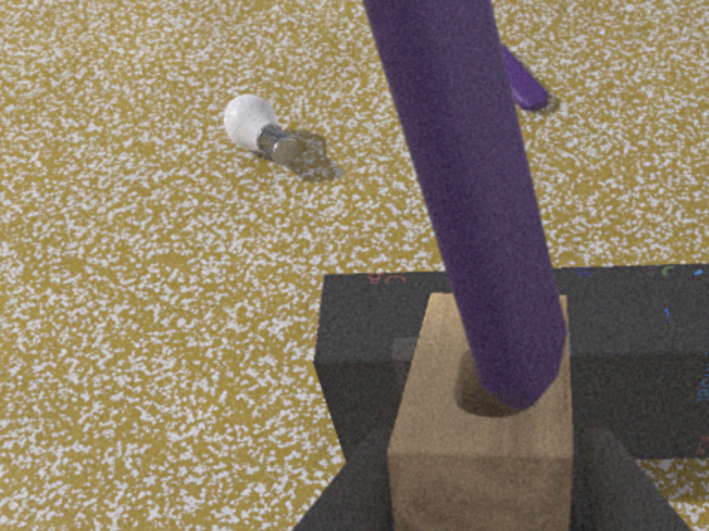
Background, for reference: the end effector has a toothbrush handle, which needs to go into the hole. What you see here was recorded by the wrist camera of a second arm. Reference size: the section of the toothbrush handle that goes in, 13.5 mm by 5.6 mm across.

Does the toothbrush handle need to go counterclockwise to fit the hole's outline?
Yes

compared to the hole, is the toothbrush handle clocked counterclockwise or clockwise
clockwise

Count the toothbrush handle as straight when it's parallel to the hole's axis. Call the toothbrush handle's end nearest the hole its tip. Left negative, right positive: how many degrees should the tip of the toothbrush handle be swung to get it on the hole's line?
-14°

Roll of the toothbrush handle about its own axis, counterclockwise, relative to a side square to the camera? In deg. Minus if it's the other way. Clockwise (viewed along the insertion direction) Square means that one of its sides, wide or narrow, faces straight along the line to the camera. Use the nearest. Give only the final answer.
-35

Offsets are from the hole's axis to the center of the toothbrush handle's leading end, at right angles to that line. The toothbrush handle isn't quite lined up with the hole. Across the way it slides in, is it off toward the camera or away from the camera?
toward

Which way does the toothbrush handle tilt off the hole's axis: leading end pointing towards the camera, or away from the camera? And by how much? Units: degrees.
towards, 1°
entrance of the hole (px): [496, 377]
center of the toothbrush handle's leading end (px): [533, 388]
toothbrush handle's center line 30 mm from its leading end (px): [455, 96]
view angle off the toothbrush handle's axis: 60°
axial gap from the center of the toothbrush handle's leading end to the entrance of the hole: 2.8 mm
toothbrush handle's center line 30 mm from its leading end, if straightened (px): [542, 84]
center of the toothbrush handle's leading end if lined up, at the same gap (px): [496, 356]
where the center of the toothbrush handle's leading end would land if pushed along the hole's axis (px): [533, 411]
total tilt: 14°
